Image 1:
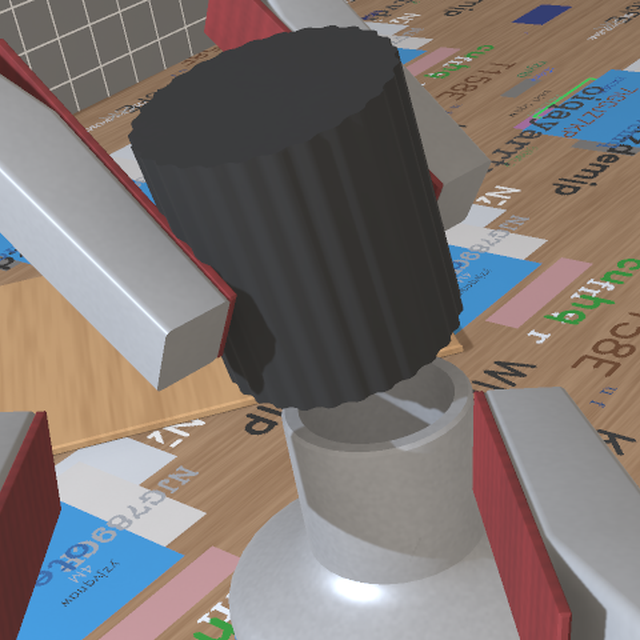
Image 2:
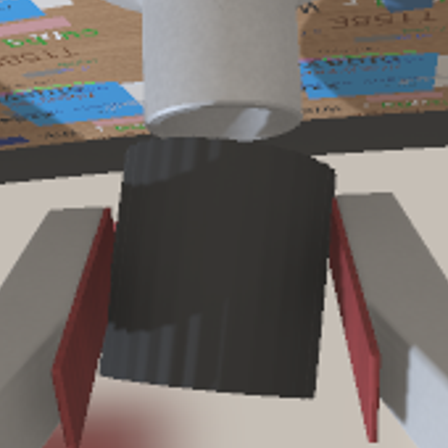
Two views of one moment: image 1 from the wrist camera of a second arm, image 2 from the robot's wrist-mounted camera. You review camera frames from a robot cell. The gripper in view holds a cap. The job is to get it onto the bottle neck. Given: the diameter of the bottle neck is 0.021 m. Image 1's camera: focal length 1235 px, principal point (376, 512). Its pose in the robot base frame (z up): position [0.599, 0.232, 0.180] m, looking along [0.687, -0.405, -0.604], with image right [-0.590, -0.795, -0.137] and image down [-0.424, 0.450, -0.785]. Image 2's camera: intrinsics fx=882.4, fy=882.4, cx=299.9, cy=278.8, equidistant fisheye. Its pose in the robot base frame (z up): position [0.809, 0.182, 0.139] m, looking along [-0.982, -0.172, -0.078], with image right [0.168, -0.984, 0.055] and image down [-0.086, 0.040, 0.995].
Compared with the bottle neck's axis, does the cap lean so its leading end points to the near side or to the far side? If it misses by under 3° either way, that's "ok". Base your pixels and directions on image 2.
ok
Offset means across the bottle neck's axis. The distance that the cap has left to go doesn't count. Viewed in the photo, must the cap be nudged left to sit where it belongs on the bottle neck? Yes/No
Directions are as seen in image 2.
Yes
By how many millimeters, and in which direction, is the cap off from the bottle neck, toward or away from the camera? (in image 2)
5 mm toward the camera
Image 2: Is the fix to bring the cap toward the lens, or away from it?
Away from the lens, 5 mm.
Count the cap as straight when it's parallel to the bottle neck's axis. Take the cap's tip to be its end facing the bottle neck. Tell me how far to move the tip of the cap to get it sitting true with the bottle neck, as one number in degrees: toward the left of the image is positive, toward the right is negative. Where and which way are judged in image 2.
9°
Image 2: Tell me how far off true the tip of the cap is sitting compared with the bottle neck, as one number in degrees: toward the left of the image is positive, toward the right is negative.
-9°
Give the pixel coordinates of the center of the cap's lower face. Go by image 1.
(343, 330)
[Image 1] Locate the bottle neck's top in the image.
(376, 398)
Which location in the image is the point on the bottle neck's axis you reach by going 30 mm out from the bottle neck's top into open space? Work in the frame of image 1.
(332, 129)
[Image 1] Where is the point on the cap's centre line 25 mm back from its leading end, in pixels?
(270, 118)
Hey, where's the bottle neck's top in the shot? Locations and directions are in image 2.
(223, 125)
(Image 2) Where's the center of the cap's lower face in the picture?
(231, 165)
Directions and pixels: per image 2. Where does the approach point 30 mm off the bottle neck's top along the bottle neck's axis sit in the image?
(233, 353)
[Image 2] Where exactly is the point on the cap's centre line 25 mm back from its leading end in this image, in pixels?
(209, 365)
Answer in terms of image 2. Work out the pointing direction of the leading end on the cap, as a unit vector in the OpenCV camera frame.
[0.10, -0.99, 0.10]
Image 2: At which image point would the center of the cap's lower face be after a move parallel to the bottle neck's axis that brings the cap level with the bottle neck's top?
(229, 115)
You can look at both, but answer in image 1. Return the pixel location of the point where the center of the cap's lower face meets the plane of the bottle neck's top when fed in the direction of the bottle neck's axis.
(352, 381)
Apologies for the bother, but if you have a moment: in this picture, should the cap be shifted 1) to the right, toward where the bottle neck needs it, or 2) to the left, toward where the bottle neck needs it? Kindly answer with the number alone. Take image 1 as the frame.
1
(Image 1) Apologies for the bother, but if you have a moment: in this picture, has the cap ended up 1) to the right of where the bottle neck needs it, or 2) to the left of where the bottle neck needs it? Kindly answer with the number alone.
2
